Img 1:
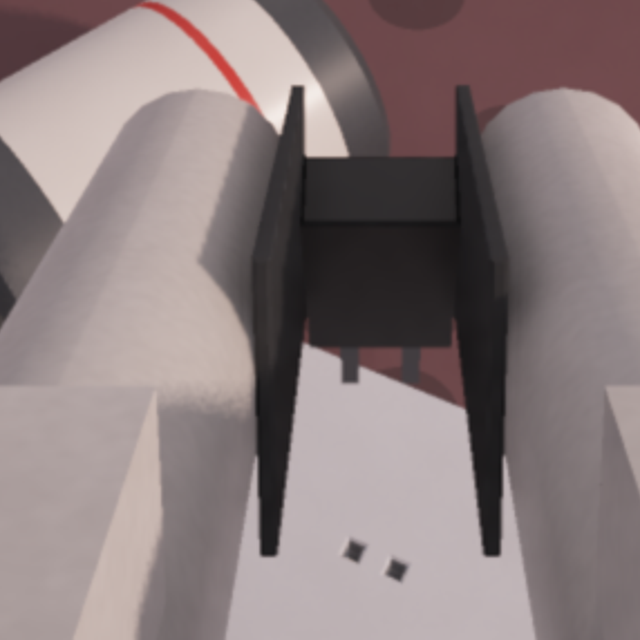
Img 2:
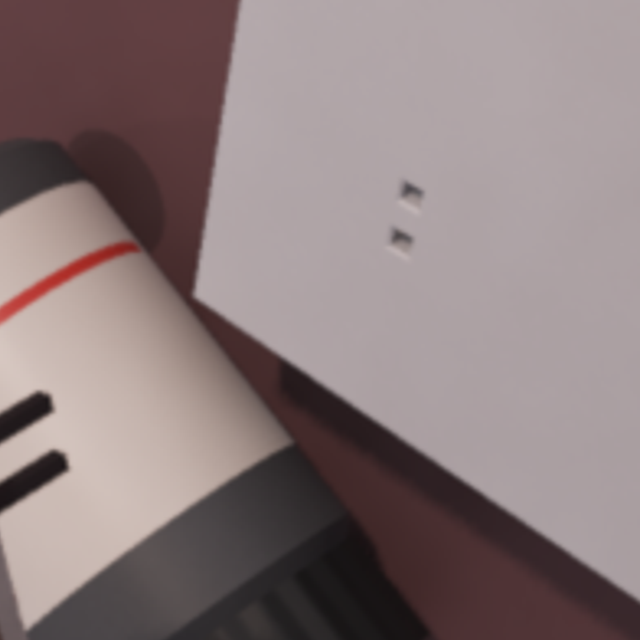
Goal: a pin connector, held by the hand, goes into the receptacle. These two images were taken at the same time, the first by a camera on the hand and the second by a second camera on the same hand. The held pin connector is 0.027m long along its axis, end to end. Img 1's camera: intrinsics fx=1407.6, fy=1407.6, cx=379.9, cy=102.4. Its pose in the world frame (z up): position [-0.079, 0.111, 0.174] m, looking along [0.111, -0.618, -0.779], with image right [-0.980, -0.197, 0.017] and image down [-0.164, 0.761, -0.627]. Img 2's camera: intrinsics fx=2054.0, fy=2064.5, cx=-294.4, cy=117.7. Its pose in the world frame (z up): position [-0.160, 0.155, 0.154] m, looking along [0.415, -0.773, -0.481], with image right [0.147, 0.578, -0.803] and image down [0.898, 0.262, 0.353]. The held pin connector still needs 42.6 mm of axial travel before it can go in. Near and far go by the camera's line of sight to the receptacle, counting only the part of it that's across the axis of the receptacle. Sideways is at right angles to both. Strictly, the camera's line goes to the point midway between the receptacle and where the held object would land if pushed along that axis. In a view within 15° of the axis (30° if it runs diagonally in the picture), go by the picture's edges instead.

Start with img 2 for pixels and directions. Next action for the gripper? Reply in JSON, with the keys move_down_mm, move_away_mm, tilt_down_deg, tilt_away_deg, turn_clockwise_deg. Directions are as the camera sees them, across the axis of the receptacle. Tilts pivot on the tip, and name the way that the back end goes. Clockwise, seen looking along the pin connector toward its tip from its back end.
{"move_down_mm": -0.1, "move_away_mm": 0.1, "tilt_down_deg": -1, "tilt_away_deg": -1, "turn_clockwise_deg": 24}
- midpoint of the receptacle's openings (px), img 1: [374, 559]
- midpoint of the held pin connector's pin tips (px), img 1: [380, 375]
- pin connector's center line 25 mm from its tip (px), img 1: [380, 207]
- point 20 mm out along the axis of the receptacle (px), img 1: [377, 483]
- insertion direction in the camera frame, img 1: [-0.02, 0.63, 0.78]
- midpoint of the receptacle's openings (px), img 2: [404, 220]
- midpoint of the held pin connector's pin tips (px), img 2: [54, 430]
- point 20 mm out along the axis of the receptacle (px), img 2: [249, 311]
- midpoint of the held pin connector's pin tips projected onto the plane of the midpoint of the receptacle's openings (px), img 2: [406, 221]
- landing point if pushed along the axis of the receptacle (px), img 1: [373, 561]
